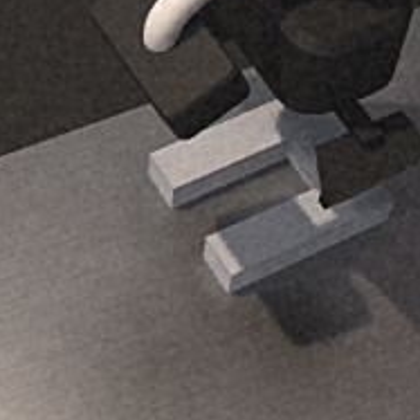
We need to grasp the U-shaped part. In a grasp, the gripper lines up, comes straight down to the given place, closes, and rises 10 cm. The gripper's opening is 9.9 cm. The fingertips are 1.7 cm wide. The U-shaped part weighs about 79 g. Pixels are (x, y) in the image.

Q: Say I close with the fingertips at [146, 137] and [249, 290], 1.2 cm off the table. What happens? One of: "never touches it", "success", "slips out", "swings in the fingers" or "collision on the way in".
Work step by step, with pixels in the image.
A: Way in: clear.
The fingers overlap it by 0.5 cm from their tips.
Width at the pads: 7.7 cm
Once gripped, the pads press on it head-on.
Weight: about 79 g
Center of mass: [277, 183], 4.5 cm horizontally from the middle of where it's gripped
The pads can hold that.
Answer: success
